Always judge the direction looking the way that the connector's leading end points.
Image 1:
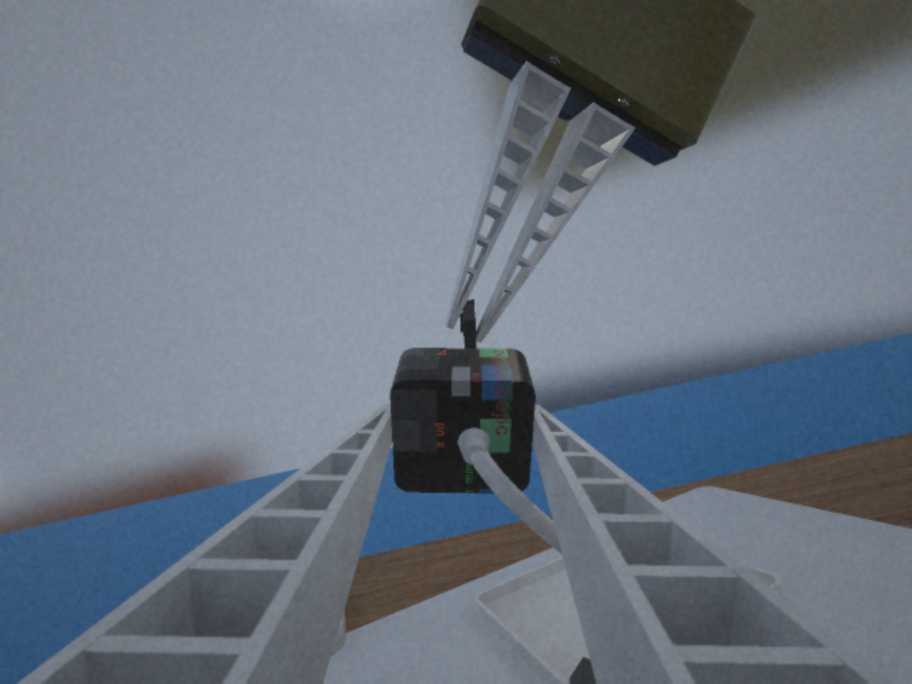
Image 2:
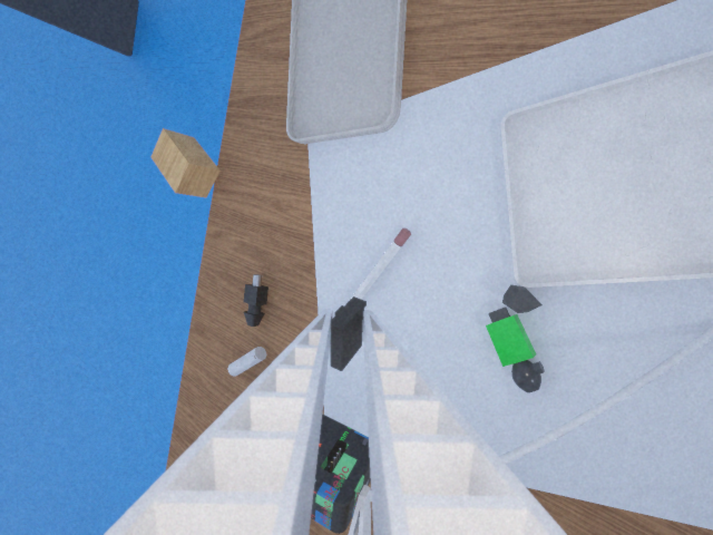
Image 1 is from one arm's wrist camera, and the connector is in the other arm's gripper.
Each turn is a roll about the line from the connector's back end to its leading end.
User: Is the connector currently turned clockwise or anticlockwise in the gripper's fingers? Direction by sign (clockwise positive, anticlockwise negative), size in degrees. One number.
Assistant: +29
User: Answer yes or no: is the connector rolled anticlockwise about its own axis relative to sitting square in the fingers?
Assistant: No
